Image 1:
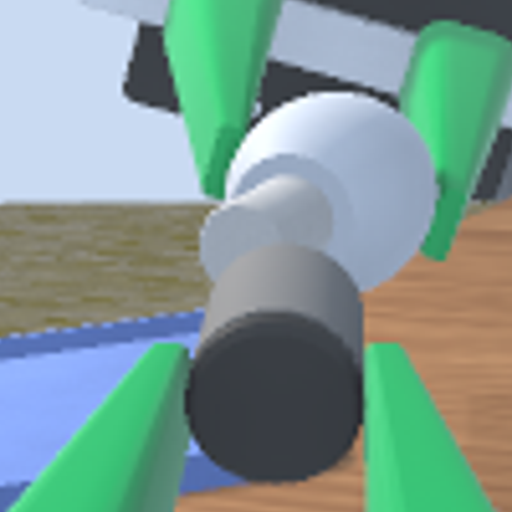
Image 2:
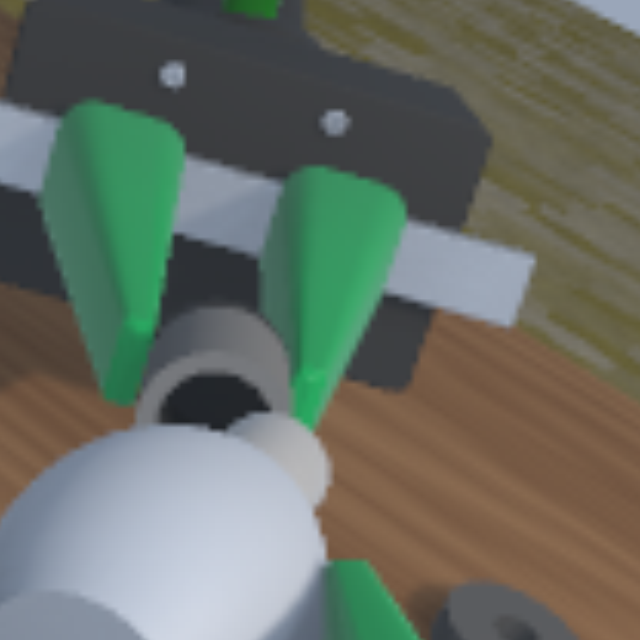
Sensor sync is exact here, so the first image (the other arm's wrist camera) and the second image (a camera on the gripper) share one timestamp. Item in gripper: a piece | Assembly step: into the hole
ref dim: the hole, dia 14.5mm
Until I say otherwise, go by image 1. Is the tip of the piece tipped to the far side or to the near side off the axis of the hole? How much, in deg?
near side, 3°
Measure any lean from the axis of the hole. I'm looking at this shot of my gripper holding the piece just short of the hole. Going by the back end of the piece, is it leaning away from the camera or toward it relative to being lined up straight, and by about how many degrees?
Away from the camera, 3°
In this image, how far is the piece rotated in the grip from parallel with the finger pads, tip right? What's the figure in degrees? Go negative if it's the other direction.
-20
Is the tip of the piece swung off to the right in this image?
No.
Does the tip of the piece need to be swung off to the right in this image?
Yes.
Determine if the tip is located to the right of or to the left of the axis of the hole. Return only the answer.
left
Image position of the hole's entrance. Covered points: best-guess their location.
[285, 317]
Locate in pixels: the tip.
[241, 251]
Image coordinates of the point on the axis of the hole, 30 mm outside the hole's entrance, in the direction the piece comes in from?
[296, 231]
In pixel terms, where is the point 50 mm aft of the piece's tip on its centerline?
[359, 177]
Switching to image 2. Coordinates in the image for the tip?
[275, 464]
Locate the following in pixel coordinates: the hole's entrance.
[214, 427]
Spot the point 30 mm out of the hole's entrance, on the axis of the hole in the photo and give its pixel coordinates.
[209, 526]
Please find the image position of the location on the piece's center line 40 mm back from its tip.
[139, 619]
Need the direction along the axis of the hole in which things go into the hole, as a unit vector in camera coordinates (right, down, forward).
[0.01, -0.27, 0.96]
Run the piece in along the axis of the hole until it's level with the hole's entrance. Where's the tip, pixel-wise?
[273, 420]
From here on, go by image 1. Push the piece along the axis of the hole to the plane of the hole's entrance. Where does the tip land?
[231, 295]
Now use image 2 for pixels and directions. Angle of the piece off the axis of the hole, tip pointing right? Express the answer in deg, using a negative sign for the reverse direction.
20
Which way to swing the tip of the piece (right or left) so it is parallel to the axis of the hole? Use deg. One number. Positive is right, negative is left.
-20
